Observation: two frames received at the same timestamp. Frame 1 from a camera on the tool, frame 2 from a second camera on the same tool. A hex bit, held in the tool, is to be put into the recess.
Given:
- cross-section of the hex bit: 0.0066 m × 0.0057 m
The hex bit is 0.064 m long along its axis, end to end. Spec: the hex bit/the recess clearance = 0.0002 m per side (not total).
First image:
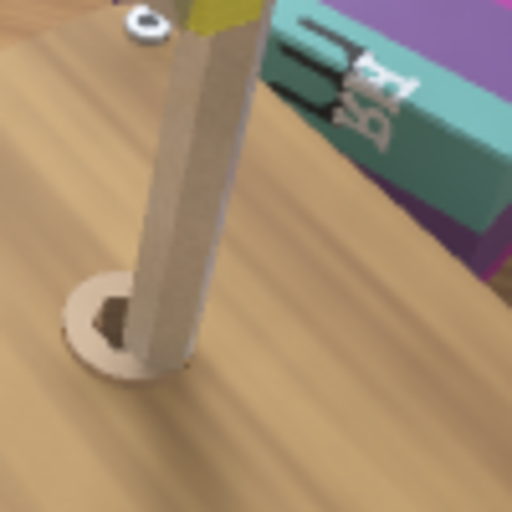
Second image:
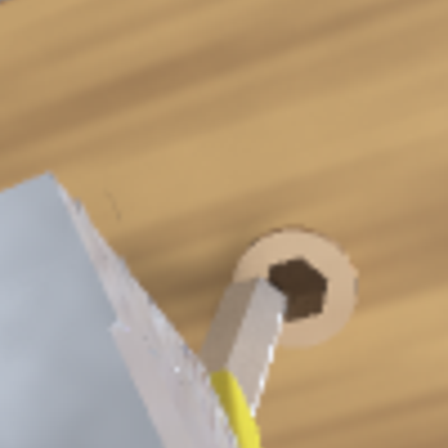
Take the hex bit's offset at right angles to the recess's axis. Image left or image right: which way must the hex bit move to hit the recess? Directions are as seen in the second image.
Image right
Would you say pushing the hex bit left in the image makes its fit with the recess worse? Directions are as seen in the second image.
Yes
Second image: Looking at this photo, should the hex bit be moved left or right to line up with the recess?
It should be moved right.
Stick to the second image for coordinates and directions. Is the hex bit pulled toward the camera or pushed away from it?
pushed
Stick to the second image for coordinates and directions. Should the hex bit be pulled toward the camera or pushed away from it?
pulled
